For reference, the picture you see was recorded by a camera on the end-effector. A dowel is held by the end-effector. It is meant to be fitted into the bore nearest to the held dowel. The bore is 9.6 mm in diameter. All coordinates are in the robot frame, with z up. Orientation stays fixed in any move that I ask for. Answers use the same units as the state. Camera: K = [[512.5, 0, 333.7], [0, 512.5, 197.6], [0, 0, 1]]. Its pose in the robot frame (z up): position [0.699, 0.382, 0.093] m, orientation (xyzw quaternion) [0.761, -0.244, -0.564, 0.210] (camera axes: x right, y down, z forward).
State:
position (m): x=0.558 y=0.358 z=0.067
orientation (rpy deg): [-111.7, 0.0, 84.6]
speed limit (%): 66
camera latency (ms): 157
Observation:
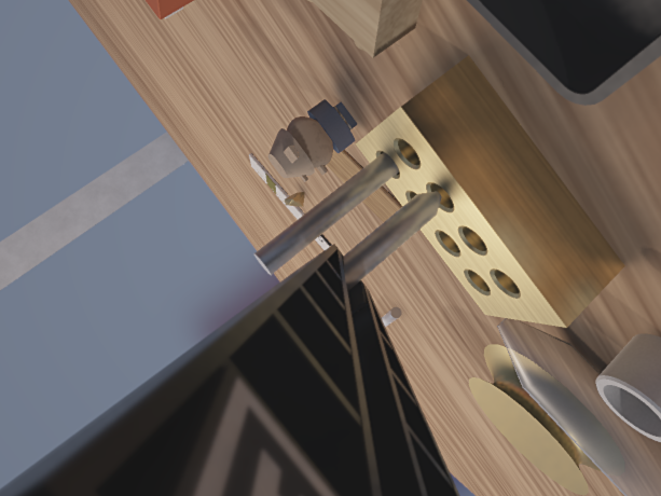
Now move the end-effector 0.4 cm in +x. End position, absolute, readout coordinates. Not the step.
x=0.562 y=0.358 z=0.067

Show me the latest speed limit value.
66%

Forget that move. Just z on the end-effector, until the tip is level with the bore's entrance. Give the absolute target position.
x=0.558 y=0.358 z=0.067
